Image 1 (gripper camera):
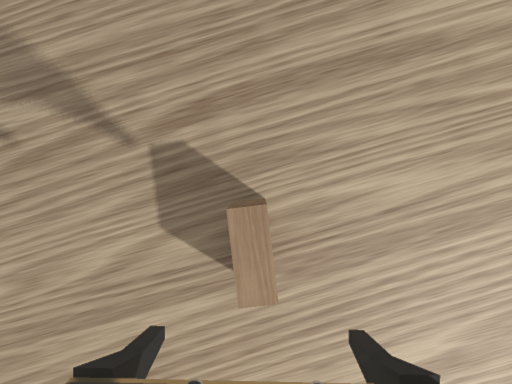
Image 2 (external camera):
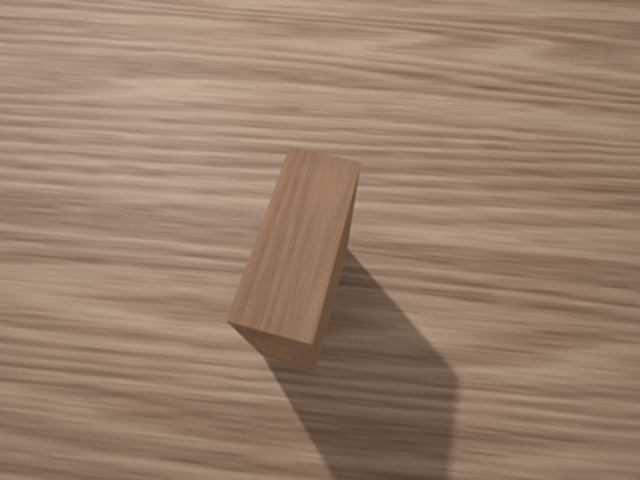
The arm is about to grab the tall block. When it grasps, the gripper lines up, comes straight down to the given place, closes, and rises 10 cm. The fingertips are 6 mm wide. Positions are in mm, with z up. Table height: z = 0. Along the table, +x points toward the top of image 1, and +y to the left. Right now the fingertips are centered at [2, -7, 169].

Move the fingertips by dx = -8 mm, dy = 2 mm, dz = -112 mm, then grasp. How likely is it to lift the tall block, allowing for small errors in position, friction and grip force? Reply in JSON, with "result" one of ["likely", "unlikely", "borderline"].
{"result": "likely"}

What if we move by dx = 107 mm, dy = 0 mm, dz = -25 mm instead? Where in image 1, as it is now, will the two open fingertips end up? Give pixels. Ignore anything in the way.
[175, 107] and [338, 110]

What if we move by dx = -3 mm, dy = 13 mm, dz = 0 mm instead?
[137, 338] and [319, 342]

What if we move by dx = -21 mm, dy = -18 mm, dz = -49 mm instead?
[217, 333] and [359, 336]

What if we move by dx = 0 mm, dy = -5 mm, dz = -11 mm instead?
[181, 322] and [353, 326]

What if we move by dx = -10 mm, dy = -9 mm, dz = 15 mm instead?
[177, 371] and [378, 375]

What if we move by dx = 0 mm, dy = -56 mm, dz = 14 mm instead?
[290, 346] and [491, 350]

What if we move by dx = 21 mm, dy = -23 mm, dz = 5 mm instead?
[213, 289] and [403, 293]

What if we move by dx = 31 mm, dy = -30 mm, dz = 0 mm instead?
[229, 265] and [414, 269]
